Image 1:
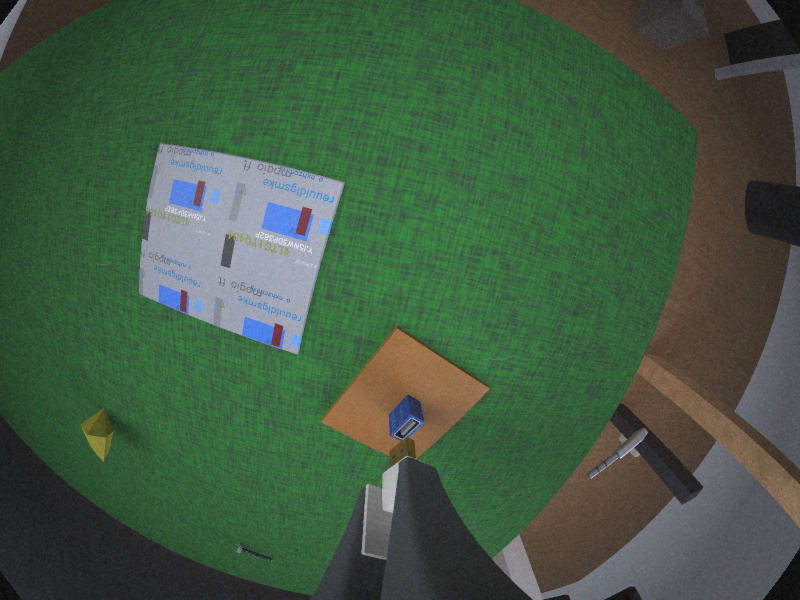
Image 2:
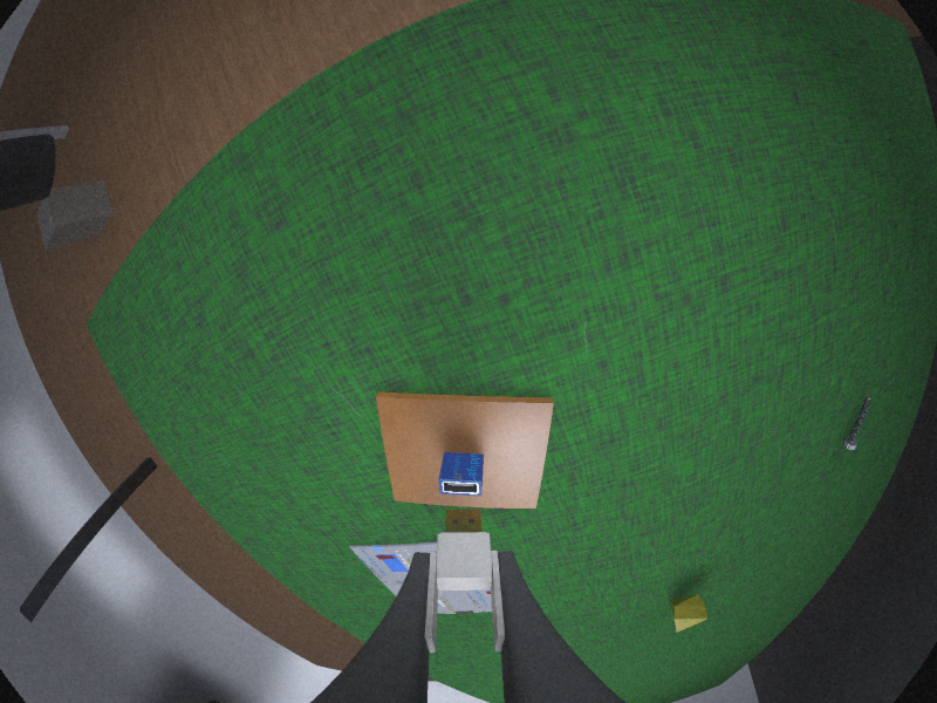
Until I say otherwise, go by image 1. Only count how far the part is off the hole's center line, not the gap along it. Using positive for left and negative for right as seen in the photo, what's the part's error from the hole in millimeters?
+3.0 mm
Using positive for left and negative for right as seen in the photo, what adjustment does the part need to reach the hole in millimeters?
-3.0 mm
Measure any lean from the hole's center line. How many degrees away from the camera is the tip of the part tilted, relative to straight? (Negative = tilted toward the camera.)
-5°
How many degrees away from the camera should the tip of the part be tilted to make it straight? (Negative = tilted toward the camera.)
5°
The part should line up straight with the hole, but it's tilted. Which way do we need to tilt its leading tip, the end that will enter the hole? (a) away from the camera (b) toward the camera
a
